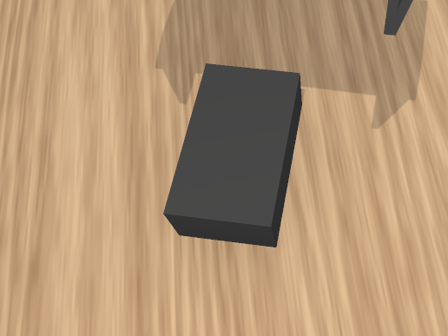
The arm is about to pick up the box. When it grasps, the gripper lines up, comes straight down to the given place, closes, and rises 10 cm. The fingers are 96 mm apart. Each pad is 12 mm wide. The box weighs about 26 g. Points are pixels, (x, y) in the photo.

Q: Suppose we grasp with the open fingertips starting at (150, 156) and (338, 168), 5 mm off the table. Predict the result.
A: It's held firmly, and lifts cleanly.
